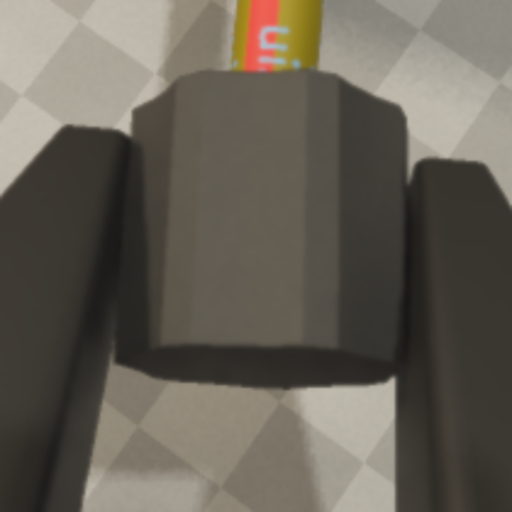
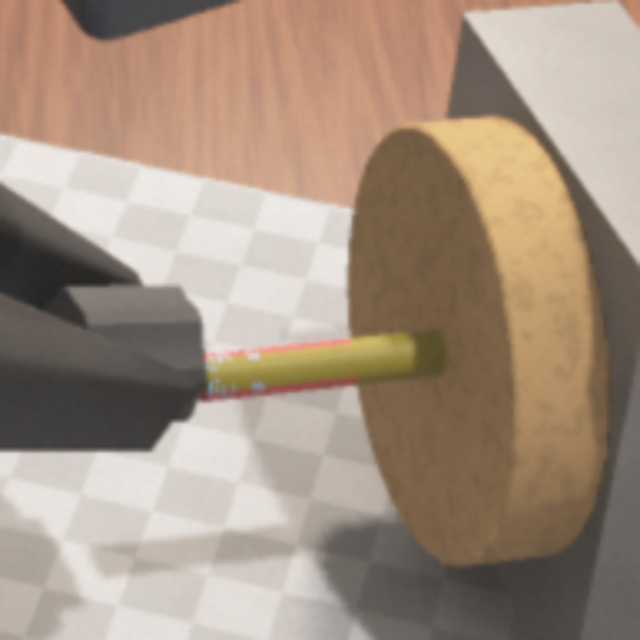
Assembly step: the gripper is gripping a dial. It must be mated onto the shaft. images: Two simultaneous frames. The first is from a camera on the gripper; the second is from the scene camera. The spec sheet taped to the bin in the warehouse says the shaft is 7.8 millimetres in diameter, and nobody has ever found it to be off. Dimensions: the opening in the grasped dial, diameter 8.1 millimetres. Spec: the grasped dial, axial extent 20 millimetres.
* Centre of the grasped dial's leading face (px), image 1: (268, 122)
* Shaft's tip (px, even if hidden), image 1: (272, 90)
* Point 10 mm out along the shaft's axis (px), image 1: (261, 201)
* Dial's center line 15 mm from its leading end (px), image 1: (263, 302)
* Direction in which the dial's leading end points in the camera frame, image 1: [0.04, -0.94, 0.33]
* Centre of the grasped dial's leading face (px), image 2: (178, 354)
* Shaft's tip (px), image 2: (200, 378)
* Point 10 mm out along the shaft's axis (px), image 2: (142, 385)
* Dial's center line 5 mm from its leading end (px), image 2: (150, 355)
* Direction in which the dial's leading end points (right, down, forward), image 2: [0.93, 0.03, 0.37]
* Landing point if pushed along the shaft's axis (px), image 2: (204, 351)
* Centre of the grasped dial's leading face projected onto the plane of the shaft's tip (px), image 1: (273, 71)
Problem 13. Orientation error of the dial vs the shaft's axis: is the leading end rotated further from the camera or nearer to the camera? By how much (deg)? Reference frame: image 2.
Further, 8 degrees
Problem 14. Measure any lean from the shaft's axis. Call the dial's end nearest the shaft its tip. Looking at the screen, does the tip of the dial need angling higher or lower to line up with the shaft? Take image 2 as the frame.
Higher
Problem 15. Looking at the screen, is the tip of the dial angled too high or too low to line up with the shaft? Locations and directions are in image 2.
Too low
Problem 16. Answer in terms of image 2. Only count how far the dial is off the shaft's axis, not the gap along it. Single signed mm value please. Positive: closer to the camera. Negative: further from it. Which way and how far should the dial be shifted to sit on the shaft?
-4
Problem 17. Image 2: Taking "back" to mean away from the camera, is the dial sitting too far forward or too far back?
too far forward
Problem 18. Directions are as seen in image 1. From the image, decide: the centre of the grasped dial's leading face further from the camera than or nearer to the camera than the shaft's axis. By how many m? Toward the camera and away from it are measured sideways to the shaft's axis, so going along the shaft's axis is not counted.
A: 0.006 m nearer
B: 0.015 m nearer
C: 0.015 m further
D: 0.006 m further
A
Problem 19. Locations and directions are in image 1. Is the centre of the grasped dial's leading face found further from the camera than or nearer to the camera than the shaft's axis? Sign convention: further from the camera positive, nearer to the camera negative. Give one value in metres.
-0.006
